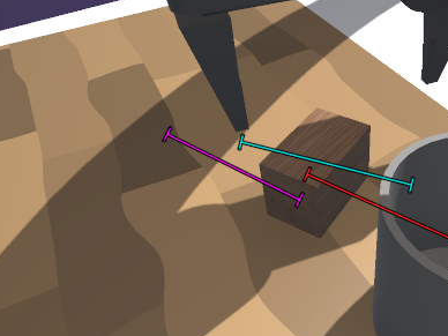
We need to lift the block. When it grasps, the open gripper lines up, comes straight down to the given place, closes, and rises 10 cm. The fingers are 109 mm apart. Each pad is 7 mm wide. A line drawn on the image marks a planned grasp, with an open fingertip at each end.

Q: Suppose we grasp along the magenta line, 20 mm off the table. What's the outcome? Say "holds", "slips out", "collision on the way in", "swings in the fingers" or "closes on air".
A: collision on the way in
